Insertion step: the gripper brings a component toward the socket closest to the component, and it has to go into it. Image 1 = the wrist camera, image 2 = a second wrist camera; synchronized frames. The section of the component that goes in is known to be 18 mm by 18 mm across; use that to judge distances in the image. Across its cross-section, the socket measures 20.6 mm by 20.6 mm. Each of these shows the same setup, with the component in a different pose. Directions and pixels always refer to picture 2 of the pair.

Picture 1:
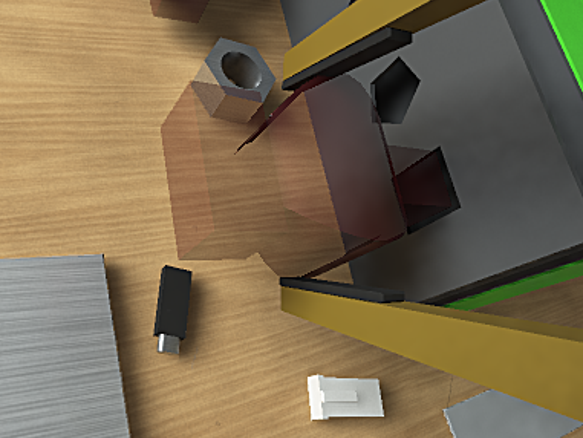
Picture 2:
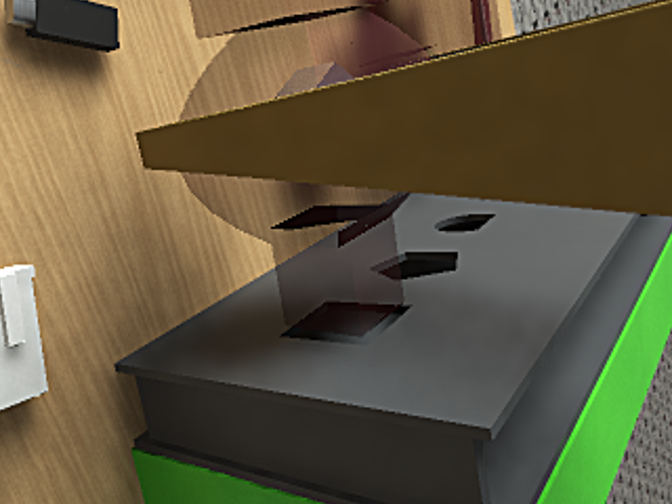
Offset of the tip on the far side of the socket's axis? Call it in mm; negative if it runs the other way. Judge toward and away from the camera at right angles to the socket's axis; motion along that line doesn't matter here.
-0.1

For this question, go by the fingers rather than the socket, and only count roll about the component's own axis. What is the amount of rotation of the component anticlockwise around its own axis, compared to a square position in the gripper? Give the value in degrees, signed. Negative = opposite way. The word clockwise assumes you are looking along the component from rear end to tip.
21

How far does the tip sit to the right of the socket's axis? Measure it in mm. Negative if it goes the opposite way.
0.1

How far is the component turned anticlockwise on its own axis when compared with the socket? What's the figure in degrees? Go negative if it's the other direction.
-2
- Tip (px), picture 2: x=345, y=315
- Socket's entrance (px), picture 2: x=345, y=321
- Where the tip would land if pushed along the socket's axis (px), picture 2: x=346, y=321
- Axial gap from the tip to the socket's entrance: 1.2 mm

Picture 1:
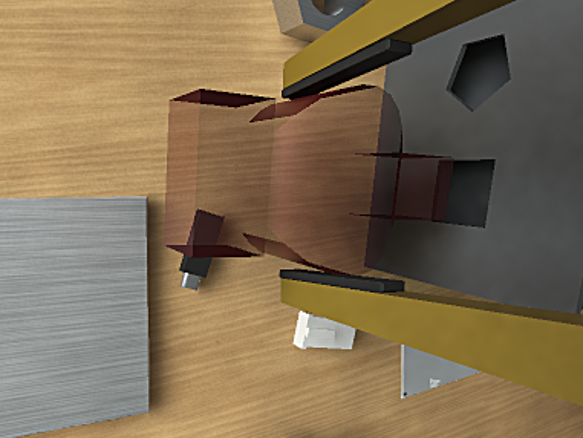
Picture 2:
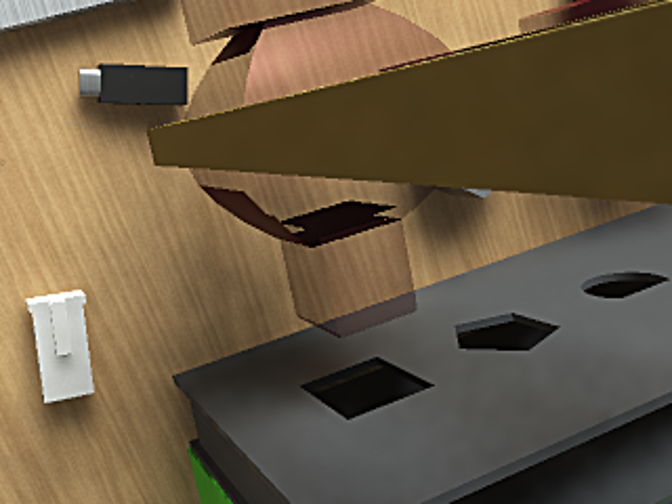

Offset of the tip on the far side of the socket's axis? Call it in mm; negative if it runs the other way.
-0.3

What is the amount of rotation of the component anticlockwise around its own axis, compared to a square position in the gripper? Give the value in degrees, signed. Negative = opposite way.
-7

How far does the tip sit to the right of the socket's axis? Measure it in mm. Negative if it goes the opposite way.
1.1

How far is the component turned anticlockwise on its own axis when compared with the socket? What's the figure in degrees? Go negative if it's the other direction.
0
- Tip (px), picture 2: x=354, y=315
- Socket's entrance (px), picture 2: x=363, y=385
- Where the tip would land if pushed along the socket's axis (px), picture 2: x=369, y=385
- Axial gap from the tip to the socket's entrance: 16.2 mm

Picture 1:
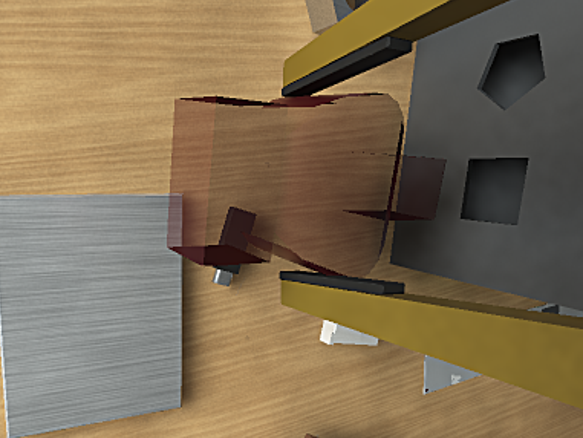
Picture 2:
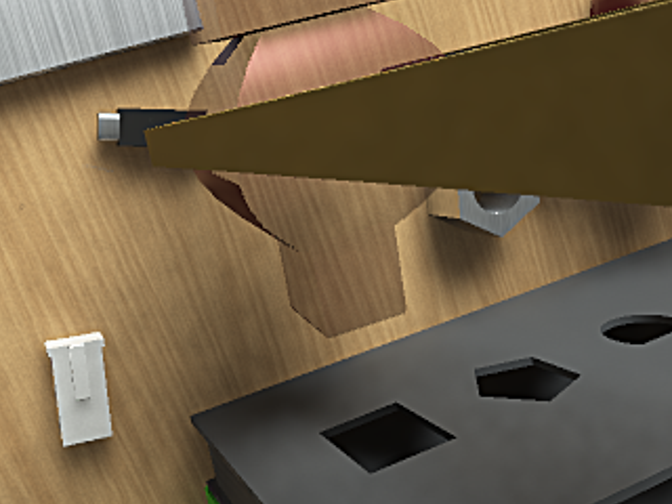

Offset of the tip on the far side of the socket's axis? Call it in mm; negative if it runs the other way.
5.2

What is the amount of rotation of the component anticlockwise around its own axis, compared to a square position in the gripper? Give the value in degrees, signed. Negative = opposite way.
-12

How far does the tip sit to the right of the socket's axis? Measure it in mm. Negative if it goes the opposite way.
-2.7

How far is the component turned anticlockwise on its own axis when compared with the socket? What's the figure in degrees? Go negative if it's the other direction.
-4
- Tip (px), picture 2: x=346, y=311
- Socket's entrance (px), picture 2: x=384, y=435
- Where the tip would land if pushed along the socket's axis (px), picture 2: x=369, y=424
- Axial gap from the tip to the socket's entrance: 26.8 mm

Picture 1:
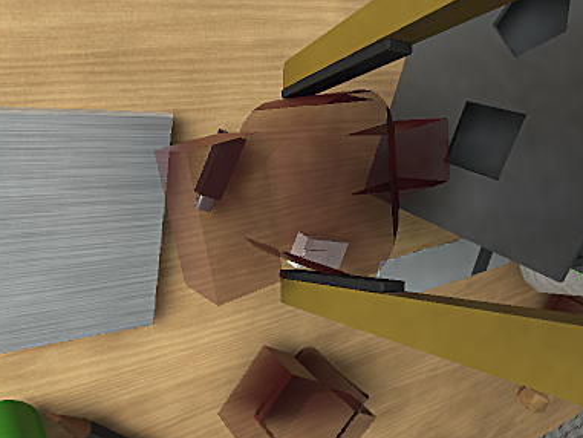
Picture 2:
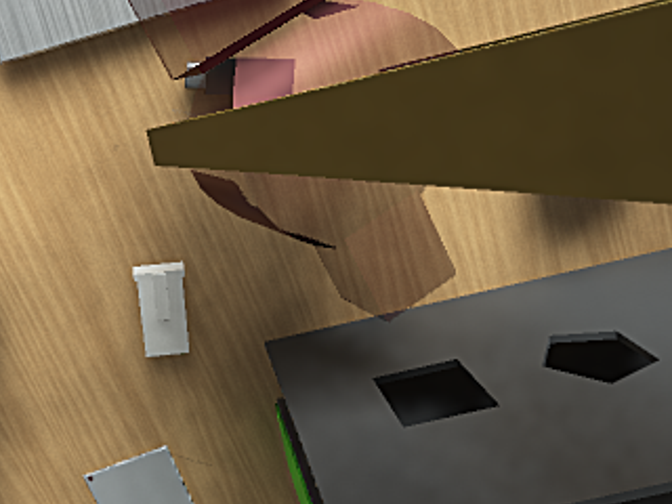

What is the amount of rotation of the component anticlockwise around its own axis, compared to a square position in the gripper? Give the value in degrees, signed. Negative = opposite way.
-10

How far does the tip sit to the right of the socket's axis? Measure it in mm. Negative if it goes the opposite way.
-4.0

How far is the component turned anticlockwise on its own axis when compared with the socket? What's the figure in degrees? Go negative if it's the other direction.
15
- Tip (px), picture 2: x=397, y=288
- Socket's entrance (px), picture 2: x=431, y=391
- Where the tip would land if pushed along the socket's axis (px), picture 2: x=413, y=394
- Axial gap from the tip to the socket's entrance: 26.4 mm

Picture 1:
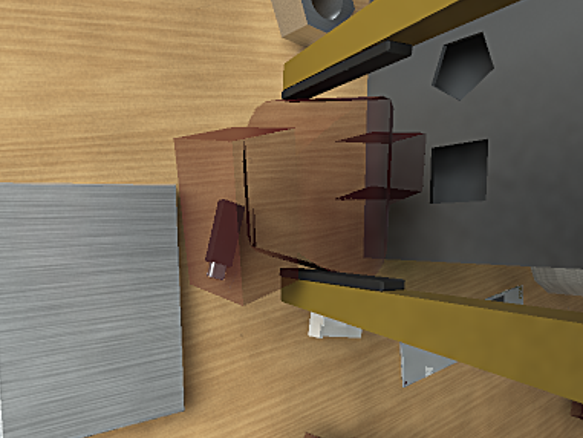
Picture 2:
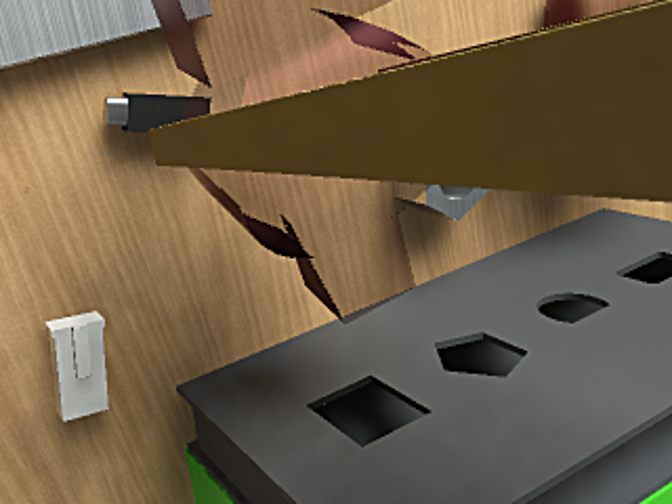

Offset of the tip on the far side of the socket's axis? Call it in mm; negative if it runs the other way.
2.8

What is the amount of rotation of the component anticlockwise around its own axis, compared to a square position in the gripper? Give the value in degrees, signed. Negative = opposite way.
-10

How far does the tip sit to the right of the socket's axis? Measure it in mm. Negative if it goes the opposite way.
0.7

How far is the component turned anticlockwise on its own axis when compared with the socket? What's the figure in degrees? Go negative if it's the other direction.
-11
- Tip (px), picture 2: x=358, y=288
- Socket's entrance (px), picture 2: x=366, y=408
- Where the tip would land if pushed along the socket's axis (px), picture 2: x=369, y=401
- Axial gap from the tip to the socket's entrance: 30.2 mm
